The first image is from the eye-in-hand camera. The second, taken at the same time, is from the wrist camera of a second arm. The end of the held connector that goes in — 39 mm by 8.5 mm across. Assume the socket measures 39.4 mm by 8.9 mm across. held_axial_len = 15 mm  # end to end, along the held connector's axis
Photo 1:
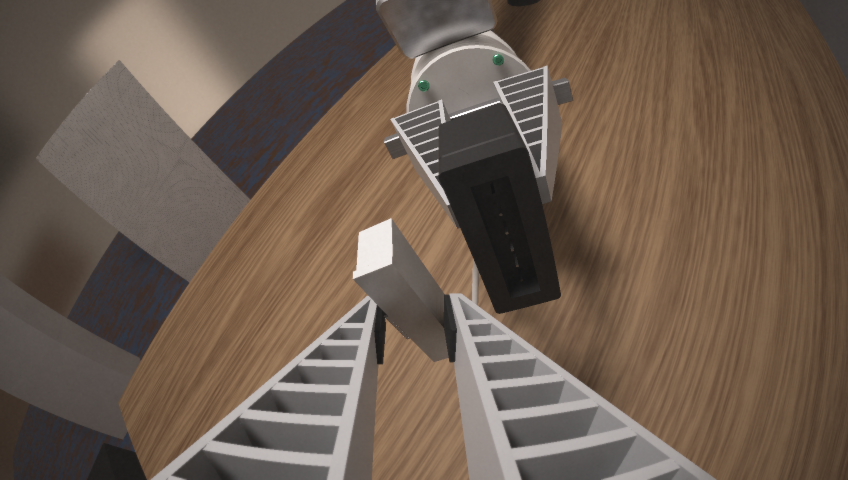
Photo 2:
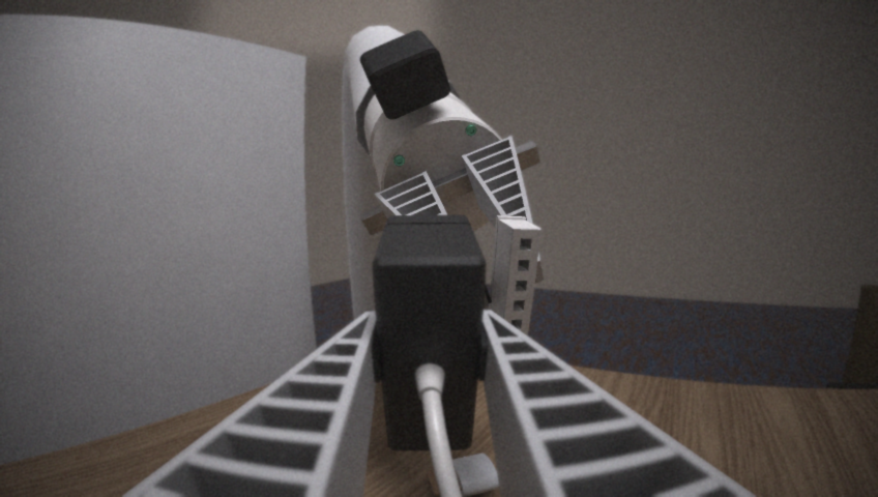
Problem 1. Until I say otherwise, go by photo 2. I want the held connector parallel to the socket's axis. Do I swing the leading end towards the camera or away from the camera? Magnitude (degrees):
4° away
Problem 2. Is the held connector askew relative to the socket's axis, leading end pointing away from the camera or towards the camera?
towards
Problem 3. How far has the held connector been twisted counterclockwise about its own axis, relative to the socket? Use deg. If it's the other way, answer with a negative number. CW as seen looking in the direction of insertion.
+3
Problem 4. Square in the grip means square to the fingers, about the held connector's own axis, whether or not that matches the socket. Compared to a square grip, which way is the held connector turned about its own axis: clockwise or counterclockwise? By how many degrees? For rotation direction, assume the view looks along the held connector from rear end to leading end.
25° counterclockwise
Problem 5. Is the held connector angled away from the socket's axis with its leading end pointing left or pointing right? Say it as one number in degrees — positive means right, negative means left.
+7
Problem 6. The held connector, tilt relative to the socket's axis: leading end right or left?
right
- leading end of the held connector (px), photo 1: [412, 274]
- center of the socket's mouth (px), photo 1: [510, 245]
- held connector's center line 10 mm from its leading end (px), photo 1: [415, 305]
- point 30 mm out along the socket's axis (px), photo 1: [529, 346]
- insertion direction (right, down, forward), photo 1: [0.06, -0.64, 0.76]
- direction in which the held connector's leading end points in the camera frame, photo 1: [-0.06, -0.68, 0.73]
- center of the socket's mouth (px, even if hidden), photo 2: [428, 305]
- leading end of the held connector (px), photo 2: [520, 296]
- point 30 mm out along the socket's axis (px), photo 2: [427, 264]
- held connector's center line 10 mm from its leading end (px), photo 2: [509, 284]
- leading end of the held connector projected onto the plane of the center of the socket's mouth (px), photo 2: [521, 299]
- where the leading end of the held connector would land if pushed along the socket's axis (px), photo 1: [413, 268]
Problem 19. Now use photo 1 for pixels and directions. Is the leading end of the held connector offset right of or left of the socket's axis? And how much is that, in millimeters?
25 mm left
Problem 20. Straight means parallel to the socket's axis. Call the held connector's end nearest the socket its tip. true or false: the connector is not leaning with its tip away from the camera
true
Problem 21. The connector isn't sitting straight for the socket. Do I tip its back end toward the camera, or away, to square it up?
Toward
